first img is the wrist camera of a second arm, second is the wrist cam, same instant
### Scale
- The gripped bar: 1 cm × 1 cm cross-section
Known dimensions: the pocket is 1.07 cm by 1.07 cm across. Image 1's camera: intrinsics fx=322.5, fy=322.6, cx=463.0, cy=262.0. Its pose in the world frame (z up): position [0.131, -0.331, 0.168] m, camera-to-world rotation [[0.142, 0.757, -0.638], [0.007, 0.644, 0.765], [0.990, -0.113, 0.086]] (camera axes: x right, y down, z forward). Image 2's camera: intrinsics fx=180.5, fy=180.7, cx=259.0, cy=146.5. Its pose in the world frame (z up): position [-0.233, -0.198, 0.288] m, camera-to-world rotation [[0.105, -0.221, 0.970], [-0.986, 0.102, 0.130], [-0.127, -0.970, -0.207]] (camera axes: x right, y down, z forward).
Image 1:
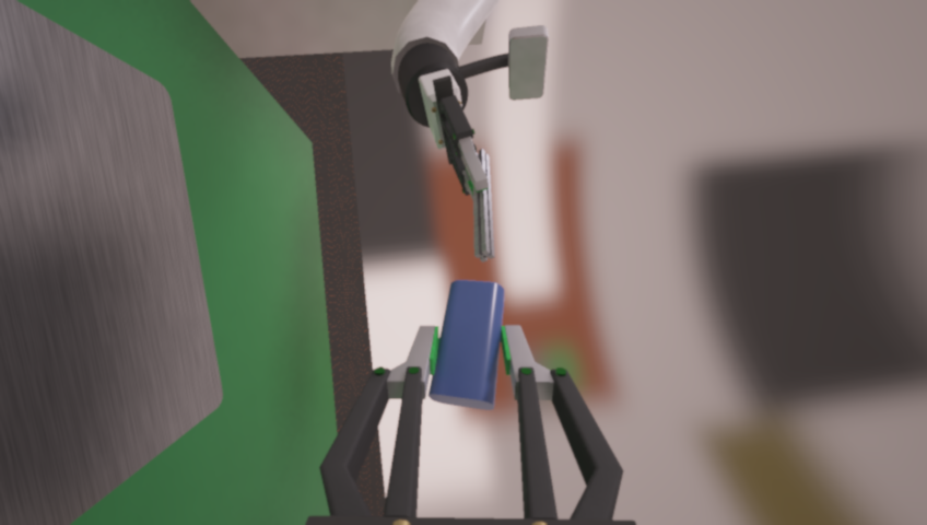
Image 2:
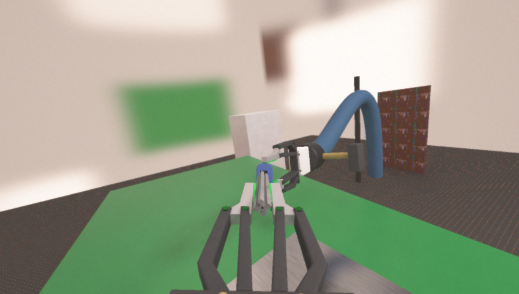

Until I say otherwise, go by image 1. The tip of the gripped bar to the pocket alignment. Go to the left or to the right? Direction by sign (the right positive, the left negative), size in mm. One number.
-0.2
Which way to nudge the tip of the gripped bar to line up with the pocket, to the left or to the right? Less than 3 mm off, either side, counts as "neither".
neither
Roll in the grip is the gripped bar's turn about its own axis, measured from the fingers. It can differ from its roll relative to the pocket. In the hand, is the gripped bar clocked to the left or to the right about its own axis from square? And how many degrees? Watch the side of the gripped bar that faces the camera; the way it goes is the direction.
Unclear from this view: somewhere between 42° left and 8° left. I'd look again from closer, or from another side.
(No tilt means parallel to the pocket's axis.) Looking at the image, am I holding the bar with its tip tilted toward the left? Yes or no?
No
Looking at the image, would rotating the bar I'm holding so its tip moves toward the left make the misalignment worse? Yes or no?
No
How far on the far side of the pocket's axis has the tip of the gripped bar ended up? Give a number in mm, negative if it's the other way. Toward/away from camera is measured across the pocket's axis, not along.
1.4
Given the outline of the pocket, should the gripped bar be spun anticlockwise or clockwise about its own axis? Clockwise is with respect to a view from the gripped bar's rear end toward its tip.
anticlockwise
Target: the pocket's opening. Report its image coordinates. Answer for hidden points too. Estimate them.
(479, 291)
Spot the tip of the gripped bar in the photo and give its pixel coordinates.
(484, 256)
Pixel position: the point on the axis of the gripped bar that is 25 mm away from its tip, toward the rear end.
(483, 228)
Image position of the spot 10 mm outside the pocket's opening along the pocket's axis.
(481, 277)
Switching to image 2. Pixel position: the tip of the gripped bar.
(262, 175)
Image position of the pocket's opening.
(263, 174)
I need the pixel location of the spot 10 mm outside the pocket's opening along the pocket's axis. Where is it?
(263, 174)
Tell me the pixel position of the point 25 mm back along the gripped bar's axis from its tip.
(262, 180)
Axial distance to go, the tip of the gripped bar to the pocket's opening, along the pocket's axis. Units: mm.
27.3 mm
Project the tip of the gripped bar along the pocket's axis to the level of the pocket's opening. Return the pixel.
(262, 174)
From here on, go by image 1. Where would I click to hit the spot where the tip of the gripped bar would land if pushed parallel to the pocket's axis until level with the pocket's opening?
(479, 292)
